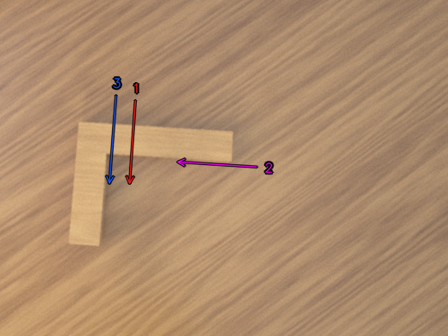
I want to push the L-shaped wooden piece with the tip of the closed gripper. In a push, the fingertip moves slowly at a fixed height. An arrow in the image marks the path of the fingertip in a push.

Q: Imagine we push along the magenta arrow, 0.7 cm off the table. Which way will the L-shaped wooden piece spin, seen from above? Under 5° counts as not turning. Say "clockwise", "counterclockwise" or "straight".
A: straight
